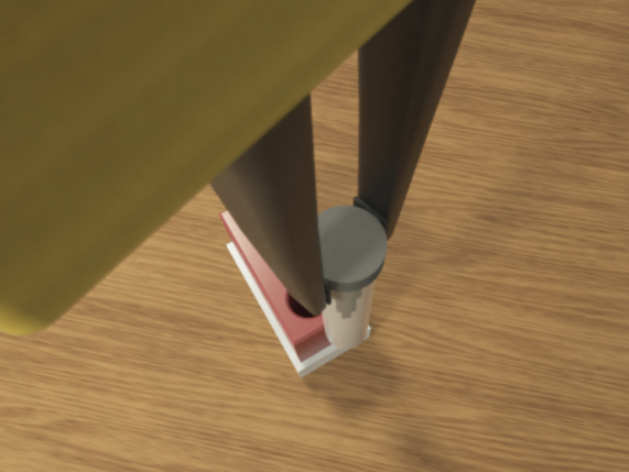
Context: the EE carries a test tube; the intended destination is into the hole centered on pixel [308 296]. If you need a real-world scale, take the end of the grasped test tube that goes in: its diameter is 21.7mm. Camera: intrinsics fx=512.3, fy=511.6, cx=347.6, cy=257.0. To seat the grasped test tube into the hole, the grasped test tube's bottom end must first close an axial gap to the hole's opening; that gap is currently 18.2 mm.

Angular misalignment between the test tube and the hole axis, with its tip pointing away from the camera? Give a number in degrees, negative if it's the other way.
1
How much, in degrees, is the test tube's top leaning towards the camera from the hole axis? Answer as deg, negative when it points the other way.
1
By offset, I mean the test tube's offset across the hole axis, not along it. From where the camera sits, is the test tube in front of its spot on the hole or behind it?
in front
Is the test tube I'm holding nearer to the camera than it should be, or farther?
It's nearer than it should be.
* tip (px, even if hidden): (346, 328)
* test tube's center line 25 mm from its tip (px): (346, 316)
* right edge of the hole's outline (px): (329, 294)
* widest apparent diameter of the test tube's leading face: 38 px
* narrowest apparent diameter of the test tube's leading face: 37 px
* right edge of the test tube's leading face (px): (365, 326)
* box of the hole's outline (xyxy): [287, 277, 329, 317]
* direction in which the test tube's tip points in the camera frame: [0.00, 0.36, 0.93]
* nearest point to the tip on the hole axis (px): (306, 286)
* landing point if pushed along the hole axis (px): (346, 337)
